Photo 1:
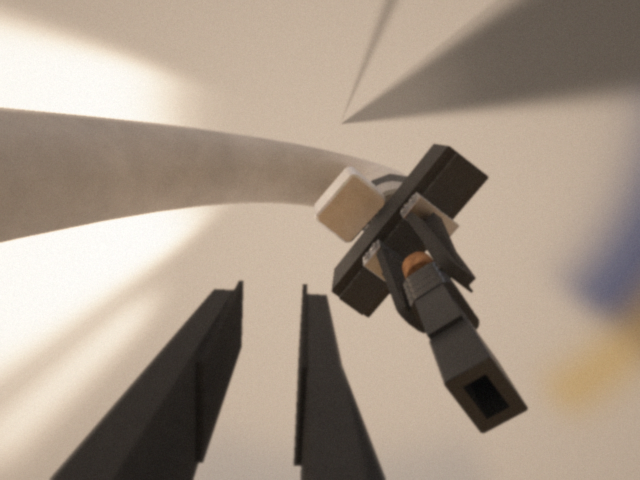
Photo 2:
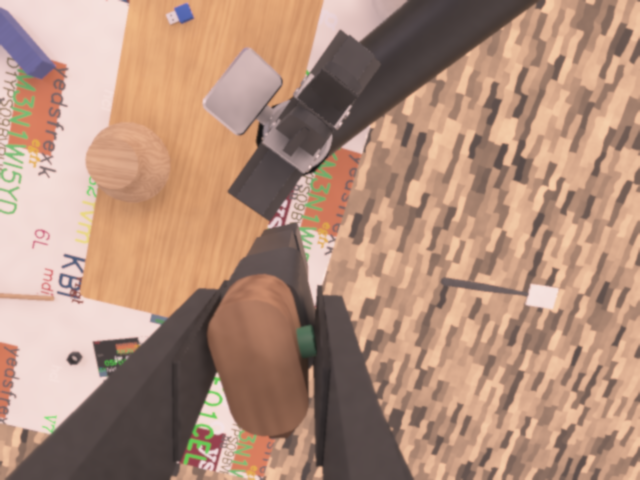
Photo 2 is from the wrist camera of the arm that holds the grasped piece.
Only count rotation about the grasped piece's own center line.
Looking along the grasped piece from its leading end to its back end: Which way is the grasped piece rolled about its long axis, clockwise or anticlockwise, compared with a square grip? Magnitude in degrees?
clockwise, 17°

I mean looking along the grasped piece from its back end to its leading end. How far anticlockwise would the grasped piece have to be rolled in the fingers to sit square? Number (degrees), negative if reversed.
-17
